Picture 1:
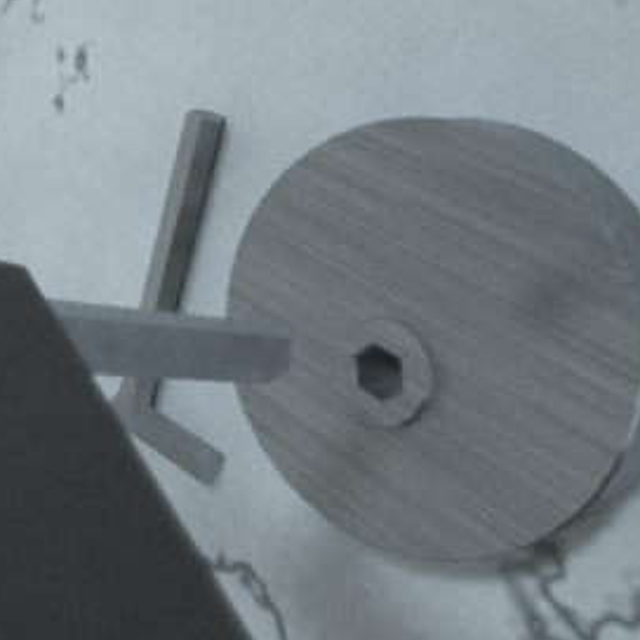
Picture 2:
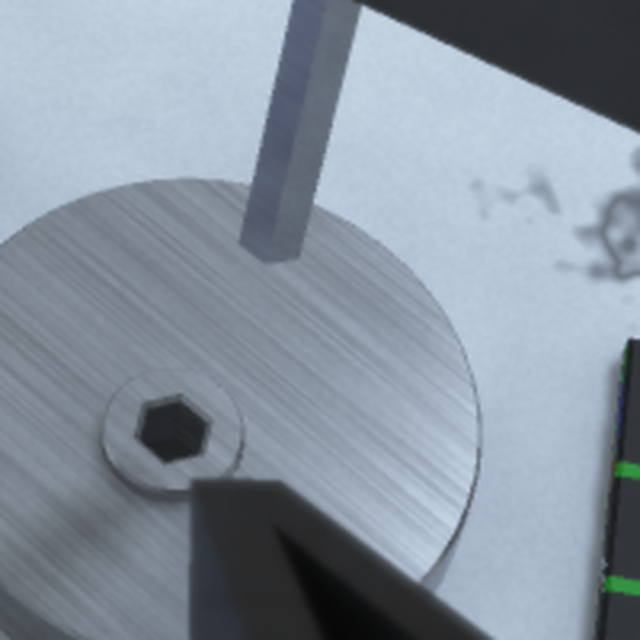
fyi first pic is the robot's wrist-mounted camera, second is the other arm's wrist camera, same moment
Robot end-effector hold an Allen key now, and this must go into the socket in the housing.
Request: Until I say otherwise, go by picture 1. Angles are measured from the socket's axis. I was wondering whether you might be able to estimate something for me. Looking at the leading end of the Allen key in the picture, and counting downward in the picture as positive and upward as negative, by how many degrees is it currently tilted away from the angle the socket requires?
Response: +9°

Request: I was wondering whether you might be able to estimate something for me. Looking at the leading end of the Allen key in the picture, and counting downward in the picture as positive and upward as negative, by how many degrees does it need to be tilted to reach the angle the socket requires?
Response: -9°

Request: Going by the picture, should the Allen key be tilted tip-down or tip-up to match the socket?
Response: tip-up

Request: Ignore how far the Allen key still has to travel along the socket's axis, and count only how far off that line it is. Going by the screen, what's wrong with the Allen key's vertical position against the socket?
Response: It's high

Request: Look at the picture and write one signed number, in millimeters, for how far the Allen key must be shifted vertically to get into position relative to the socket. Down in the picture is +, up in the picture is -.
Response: +5 mm

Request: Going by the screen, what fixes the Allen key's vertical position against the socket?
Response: Bring it lower

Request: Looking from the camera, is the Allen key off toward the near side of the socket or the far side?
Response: Near side

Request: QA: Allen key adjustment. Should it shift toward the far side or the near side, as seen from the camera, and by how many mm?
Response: Far side, 7 mm

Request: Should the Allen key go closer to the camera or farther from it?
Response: Farther

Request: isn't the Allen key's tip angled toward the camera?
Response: no

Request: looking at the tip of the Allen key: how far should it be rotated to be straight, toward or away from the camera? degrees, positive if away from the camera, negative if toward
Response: -3°
